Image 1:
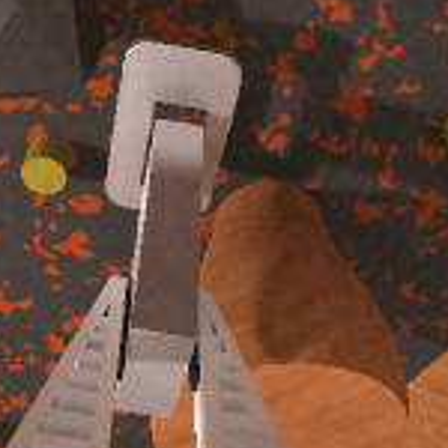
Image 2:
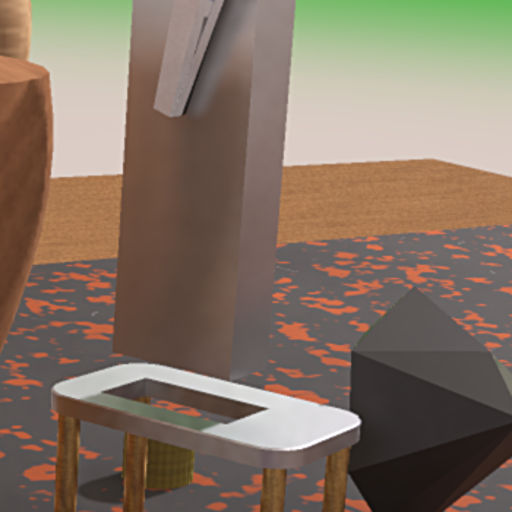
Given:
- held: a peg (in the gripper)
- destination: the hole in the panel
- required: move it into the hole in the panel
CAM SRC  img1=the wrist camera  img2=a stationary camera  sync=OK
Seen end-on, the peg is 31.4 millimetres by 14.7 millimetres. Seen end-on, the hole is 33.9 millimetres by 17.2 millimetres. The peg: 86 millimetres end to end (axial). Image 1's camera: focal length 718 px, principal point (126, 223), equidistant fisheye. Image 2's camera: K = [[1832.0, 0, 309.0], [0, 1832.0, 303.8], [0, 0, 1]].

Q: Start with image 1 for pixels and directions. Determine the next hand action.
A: It's lined up and straight, so slide it straight in.
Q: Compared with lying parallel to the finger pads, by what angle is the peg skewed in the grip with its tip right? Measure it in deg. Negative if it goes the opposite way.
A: 0
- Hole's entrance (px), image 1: (172, 148)
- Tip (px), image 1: (171, 163)
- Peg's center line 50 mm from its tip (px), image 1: (162, 271)
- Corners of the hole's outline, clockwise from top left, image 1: (154, 101), (208, 110), (188, 192), (139, 184)
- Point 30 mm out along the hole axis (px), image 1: (168, 205)
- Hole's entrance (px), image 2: (184, 400)
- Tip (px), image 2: (189, 360)
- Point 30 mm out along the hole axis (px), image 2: (193, 267)
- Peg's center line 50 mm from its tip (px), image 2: (204, 134)
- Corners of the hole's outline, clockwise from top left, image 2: (99, 392), (146, 377), (269, 408), (226, 424)
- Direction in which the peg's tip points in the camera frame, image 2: [-0.08, 0.97, 0.22]
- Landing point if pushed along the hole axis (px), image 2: (186, 400)
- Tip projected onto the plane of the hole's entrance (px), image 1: (172, 147)
